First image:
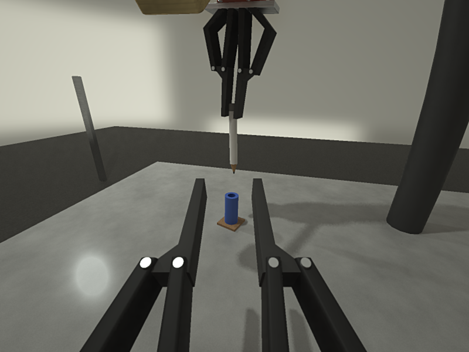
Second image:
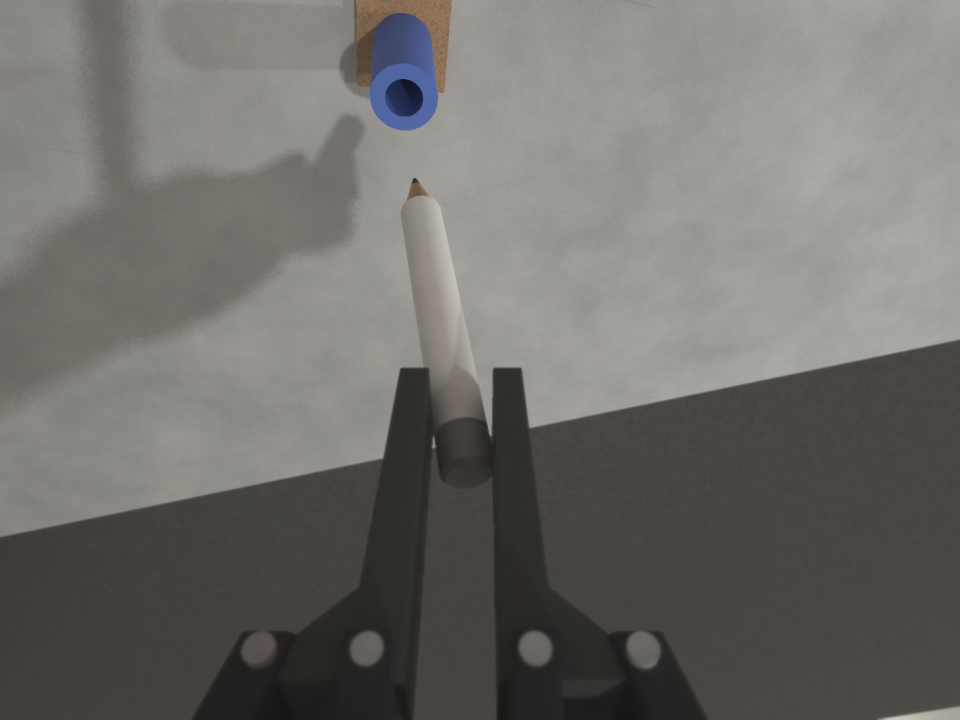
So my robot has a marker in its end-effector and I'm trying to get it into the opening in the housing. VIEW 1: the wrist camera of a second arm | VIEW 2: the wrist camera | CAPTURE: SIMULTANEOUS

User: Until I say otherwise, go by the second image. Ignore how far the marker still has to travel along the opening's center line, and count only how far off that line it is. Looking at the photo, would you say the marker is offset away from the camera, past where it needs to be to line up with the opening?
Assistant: Yes
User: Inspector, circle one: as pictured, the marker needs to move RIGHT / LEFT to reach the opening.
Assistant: Left
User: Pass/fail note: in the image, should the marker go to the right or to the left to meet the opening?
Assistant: To the left
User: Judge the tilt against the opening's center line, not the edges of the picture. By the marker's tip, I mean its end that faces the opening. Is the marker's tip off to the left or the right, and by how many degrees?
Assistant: The left, 4.6°
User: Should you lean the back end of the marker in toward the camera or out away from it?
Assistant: toward
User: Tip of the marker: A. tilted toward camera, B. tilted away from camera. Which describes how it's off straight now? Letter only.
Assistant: A
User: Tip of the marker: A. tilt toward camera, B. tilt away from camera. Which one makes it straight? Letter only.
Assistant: B
